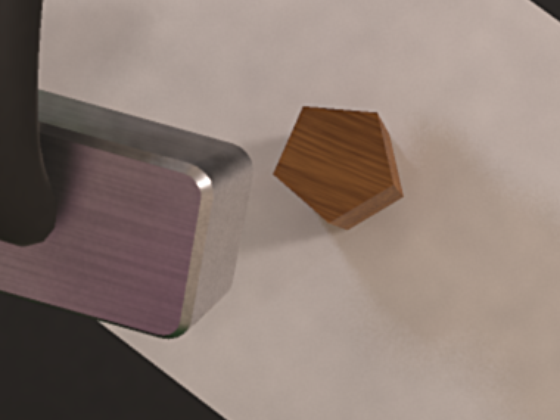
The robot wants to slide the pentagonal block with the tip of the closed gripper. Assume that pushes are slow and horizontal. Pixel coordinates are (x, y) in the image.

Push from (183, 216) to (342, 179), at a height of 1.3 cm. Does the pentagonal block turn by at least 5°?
No.
